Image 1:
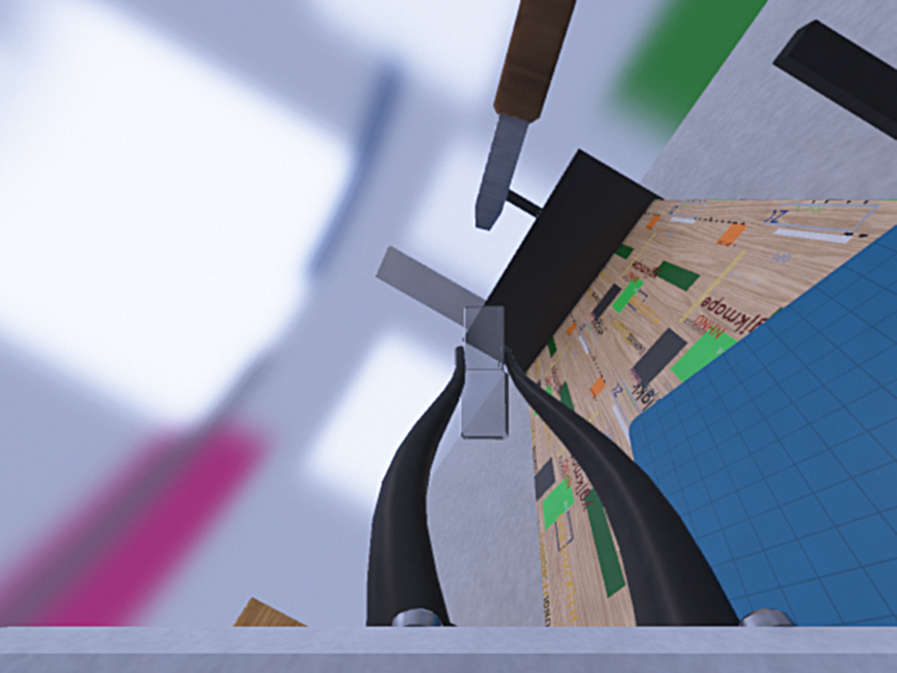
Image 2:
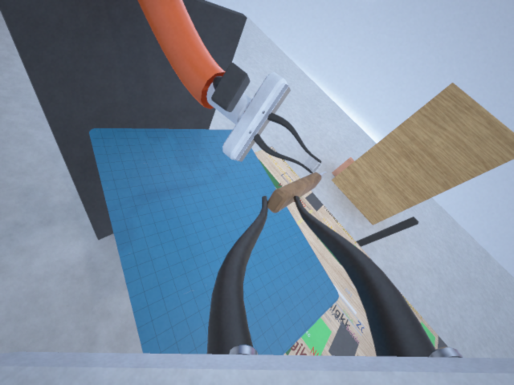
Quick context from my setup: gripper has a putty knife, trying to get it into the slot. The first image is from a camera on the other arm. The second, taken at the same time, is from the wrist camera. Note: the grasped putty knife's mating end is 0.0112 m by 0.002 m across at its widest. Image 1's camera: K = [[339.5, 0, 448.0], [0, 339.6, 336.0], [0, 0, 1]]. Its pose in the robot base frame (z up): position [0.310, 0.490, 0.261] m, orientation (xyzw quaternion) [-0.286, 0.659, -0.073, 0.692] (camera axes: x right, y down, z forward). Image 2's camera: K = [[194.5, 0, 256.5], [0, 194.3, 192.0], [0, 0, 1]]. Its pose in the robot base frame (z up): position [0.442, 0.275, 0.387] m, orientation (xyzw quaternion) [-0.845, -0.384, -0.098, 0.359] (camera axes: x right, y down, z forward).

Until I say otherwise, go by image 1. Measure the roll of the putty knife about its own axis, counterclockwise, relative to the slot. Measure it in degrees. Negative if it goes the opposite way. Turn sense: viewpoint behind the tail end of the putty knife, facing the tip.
6
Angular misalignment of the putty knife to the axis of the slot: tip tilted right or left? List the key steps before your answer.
Tip at (482, 229)
50 mm back along its center line: (524, 84)
If it were straight, that would be at (481, 110)
The difference has a component of 38.9 px right
At about 2.66 px/mm, that's 38.9 / 2.66 = 14.6 mm
Its tail end leans asin(14.6 / 50) = 17° that way, so its tip points left
=> Left
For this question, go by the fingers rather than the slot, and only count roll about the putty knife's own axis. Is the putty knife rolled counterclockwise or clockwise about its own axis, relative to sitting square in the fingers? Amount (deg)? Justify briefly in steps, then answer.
Across its tip, its midline runs from (475, 227) to (489, 231)
Square in the fingers, that would run from (476, 228) to (487, 230)
So it's rolled about 32° clockwise
=> Clockwise, 32°
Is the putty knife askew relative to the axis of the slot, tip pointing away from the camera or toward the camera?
Away
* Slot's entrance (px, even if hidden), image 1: (483, 307)
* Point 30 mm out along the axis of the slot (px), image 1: (483, 232)
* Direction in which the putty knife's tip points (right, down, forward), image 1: [-0.25, 0.87, 0.42]
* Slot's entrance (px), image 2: (316, 167)
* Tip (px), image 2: (324, 174)
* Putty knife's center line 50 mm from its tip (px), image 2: (311, 181)
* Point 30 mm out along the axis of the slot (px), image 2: (323, 173)
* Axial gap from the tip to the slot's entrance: 32.1 mm
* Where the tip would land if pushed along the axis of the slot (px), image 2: (317, 168)
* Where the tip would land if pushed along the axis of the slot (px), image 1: (482, 307)
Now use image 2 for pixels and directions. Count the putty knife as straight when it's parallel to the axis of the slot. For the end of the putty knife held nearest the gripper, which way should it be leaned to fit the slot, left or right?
right
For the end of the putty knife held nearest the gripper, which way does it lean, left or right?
left
